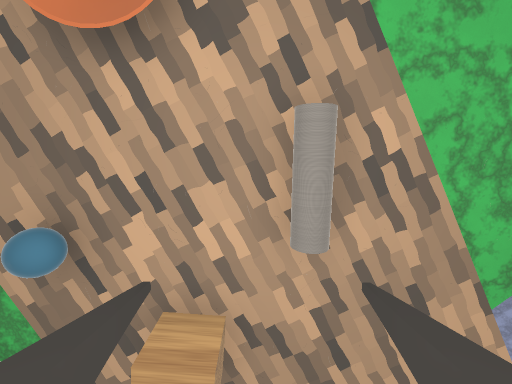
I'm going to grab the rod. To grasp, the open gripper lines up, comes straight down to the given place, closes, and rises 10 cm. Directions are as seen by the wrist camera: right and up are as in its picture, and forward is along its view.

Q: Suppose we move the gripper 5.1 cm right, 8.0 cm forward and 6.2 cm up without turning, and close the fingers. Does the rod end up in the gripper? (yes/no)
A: yes

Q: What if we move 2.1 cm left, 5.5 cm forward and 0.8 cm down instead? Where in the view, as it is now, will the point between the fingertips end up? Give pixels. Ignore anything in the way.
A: (228, 267)

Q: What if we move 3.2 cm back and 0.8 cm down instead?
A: (256, 339)
